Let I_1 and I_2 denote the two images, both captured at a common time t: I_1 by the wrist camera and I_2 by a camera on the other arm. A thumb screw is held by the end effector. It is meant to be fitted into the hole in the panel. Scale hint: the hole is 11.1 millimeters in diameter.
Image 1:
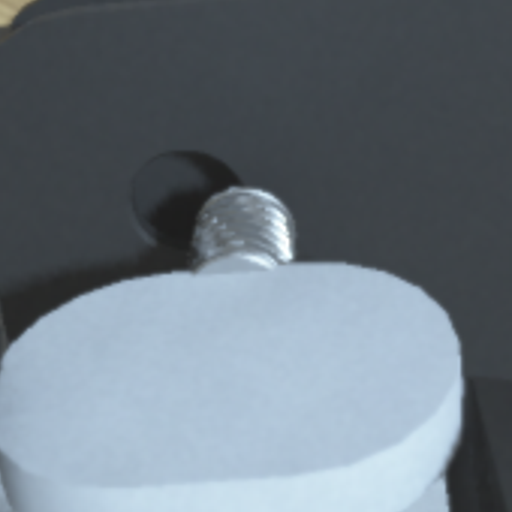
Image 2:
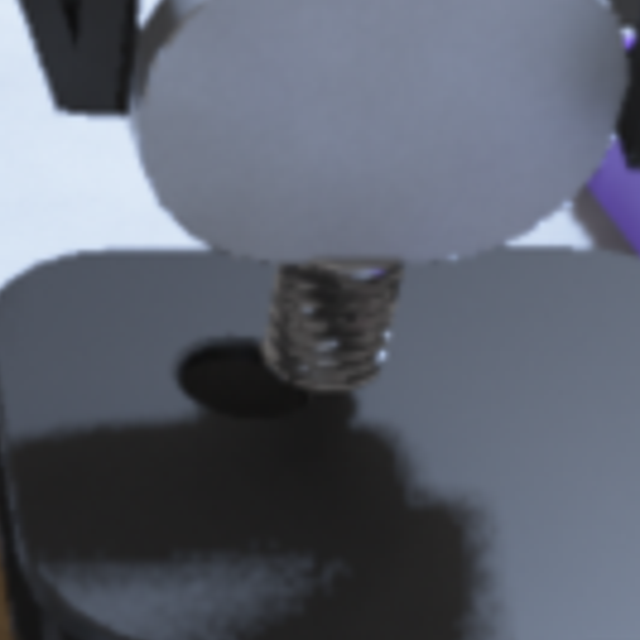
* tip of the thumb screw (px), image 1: (245, 229)
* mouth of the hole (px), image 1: (187, 204)
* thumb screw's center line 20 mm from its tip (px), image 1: (230, 361)
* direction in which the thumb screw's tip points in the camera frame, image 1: [0.02, -0.35, 0.94]
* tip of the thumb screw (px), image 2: (321, 361)
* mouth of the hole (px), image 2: (243, 376)
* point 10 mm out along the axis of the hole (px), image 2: (260, 275)
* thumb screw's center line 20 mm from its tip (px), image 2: (364, 145)
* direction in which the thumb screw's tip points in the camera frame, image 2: [-0.04, 0.80, 0.60]
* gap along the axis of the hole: 2.7 mm
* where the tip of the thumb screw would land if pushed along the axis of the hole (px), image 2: (315, 387)
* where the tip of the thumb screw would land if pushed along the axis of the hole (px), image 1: (247, 215)
